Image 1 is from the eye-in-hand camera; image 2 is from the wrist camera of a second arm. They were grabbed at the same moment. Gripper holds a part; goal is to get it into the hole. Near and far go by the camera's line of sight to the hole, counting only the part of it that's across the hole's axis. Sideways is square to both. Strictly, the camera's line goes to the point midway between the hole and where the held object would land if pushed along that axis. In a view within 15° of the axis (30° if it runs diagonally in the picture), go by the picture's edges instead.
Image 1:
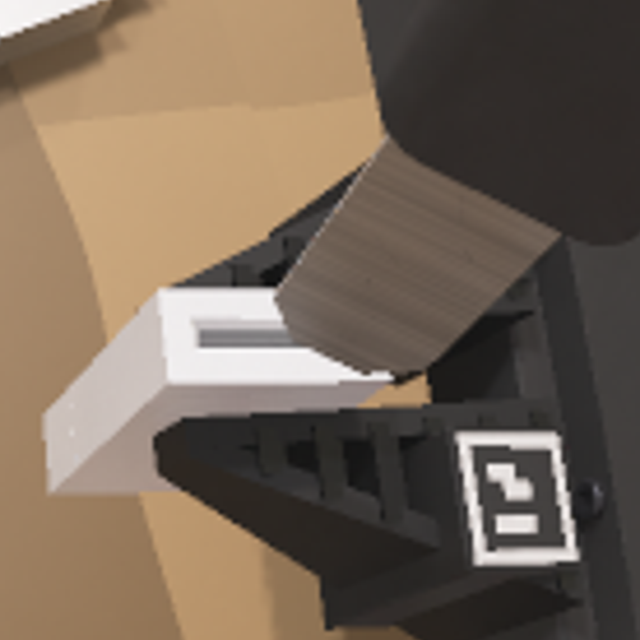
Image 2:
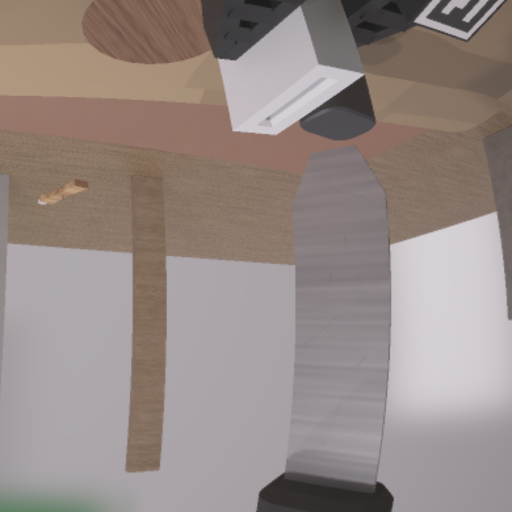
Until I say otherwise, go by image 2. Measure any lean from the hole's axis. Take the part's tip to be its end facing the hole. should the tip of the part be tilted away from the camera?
yes

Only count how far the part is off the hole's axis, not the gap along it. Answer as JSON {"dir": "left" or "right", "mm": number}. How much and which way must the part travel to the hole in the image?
{"dir": "left", "mm": 5}

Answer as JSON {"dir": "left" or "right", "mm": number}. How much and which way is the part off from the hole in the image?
{"dir": "right", "mm": 5}

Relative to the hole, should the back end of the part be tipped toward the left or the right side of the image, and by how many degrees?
Toward the right side, 5 degrees

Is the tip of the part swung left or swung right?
It's swung right.

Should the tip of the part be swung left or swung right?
It should be swung left.
